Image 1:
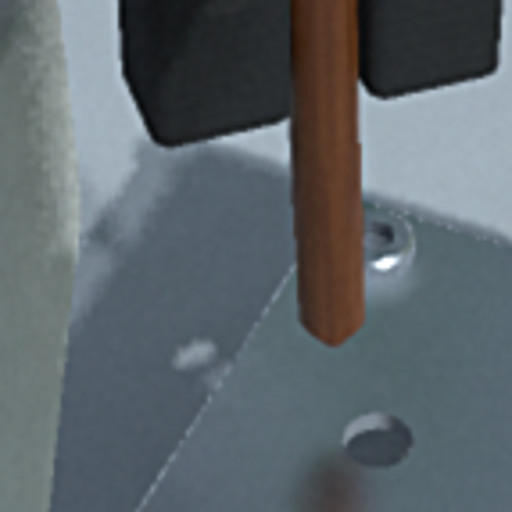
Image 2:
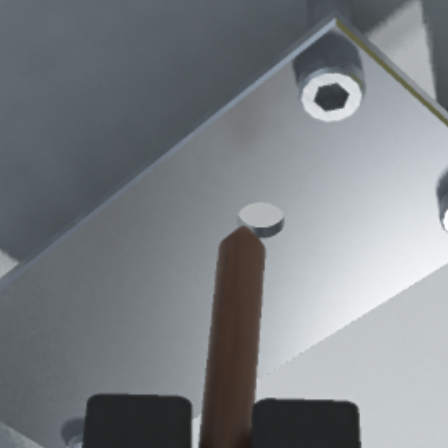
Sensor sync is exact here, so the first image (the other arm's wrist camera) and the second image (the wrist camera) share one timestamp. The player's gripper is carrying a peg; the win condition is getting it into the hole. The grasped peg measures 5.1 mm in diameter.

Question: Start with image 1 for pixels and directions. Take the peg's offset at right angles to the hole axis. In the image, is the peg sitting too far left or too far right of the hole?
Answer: Left

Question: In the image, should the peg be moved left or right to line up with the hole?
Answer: Right

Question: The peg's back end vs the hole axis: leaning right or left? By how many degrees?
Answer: left, 1°

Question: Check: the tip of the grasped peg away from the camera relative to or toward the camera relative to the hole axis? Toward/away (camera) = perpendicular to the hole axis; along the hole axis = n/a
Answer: away

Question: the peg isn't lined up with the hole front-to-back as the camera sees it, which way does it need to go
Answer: forward, toward the camera

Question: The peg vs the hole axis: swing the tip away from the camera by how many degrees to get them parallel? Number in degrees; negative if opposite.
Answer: -1

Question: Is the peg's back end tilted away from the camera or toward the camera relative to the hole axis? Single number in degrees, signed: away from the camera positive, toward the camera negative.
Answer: -1

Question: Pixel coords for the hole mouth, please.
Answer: x=377, y=440

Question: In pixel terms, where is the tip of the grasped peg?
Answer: x=333, y=340

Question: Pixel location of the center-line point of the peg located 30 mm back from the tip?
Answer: x=321, y=56

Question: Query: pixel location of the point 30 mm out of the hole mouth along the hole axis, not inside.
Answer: x=379, y=164

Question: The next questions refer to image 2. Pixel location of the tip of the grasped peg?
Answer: x=243, y=230

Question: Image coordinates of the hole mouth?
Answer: x=260, y=220

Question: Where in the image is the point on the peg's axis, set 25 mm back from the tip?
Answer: x=228, y=412

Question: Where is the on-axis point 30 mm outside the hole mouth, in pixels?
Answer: x=253, y=426

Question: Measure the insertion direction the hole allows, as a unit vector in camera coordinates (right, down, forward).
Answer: [0.08, -0.76, 0.65]

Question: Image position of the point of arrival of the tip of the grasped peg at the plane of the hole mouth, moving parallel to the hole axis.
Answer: x=245, y=186

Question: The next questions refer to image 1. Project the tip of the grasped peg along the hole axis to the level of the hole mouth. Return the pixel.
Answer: x=334, y=401
